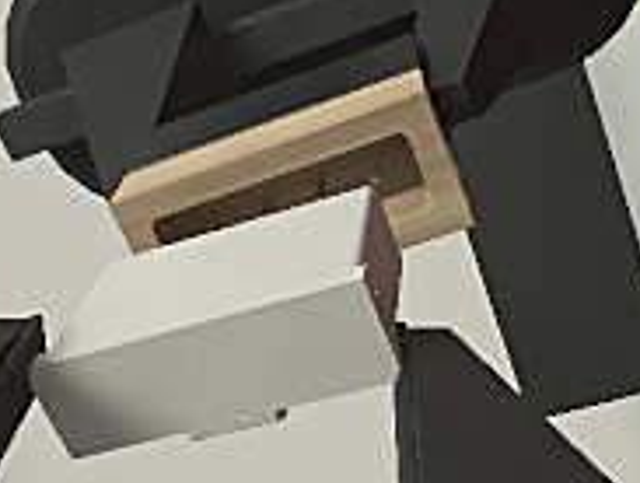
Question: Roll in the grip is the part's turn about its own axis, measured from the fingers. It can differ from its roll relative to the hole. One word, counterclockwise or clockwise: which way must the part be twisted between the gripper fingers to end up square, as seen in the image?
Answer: clockwise
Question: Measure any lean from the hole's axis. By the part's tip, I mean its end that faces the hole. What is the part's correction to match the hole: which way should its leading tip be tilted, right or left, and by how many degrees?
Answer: Left, 5 degrees
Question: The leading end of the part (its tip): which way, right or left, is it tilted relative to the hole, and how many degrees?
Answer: Right, 5°
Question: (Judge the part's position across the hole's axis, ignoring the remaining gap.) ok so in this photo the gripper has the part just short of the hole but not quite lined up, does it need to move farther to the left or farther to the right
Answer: farther to the right
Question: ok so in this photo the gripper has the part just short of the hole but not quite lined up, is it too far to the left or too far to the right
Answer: too far to the left
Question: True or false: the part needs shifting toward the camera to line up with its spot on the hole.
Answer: True
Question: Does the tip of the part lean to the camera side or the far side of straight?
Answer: It leans to the camera side, by 3°.
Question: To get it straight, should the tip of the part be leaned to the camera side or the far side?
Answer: Lean it 3° to the far side.
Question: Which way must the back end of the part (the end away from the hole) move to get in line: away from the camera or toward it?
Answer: Toward it
